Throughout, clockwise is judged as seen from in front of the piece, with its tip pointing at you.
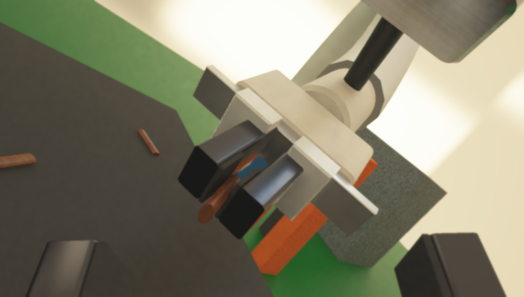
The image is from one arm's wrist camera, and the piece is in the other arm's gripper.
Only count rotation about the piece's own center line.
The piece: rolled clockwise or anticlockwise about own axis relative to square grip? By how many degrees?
anticlockwise, 7°
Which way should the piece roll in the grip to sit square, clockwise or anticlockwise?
clockwise
